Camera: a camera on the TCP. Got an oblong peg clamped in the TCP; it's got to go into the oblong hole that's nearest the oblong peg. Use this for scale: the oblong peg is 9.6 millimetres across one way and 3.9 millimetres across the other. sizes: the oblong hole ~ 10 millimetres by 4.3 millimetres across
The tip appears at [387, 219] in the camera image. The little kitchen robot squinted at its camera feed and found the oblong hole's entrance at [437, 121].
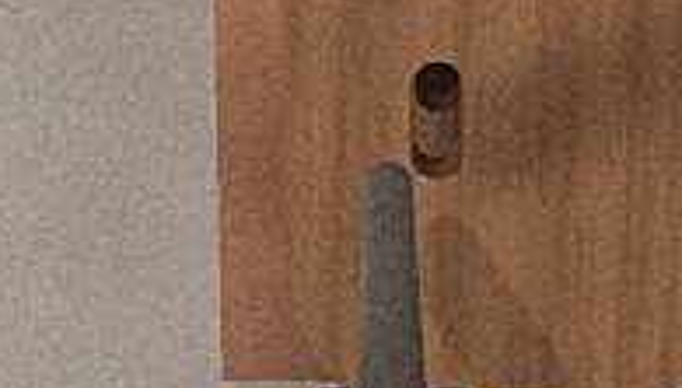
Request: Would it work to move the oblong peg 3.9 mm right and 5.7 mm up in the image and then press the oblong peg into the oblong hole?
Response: Yes. It's already straight, so go ahead.
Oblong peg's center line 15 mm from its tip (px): [388, 288]
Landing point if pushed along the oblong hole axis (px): [390, 187]
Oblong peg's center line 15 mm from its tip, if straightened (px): [381, 281]
